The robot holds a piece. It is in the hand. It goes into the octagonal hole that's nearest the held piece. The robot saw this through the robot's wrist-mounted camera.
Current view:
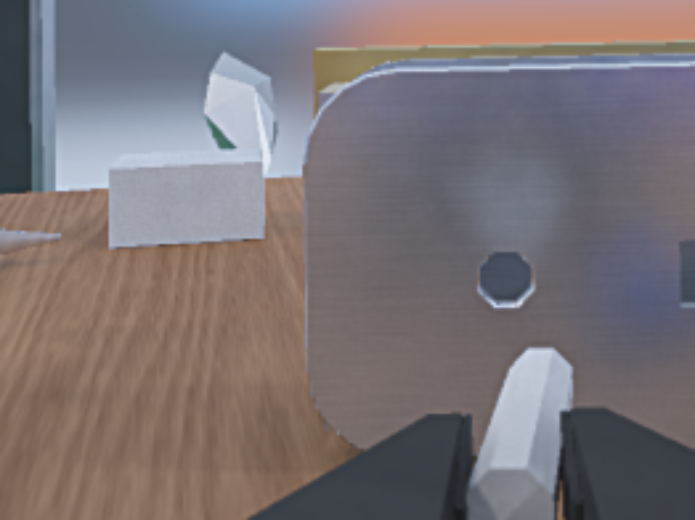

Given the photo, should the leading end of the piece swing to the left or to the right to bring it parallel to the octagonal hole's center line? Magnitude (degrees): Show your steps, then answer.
Leading end at (541,381)
30 mm back along its center line: (521,462)
If it were straight, that would be at (552,491)
The difference has a component of 30.4 px to the left
At about 11.14 px/mm, that's 30.4 / 11.14 = 2.7 mm
Its tail end leans asin(2.7 / 30) = 5° that way, so its leading end points to the right
Answer: 5° left
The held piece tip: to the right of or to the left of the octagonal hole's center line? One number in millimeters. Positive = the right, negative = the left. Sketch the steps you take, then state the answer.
Leading end at (541,381), octagonal hole at (505,278)
Gap along the axis ≈ 39.2 mm
Pushed straight in, it lands at (532,292)
Its miss has a component of 26.6 px to the right
Scale that way ≈ 6.82 px/mm
Offset = 26.6 / 6.82 = 3.9 mm
Answer: +3.9
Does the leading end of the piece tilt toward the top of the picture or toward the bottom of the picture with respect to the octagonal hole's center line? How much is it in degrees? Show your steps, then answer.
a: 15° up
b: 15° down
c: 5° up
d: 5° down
Leading end at (541,381)
30 mm back along its center line: (521,462)
If it were straight, that would be at (552,491)
The difference has a component of 28.6 px toward the top of the picture
At about 11.26 px/mm, that's 28.6 / 11.26 = 2.5 mm
Its tail end leans asin(2.5 / 30) = 5° that way, so its leading end points toward the bottom of the picture
Answer: d
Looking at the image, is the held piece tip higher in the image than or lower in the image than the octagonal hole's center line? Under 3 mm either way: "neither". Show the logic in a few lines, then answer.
Leading end at (541,381), octagonal hole at (505,278)
Gap along the axis ≈ 39.2 mm
Pushed straight in, it lands at (532,292)
Its miss has a component of 14.0 px toward the bottom of the picture
Scale that way ≈ 6.86 px/mm
Offset = 14.0 / 6.86 = 2.0 mm
Answer: neither
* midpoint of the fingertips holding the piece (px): (517,467)
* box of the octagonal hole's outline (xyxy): [479, 252, 531, 305]
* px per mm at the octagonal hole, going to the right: 6.8
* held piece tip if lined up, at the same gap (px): (507,363)
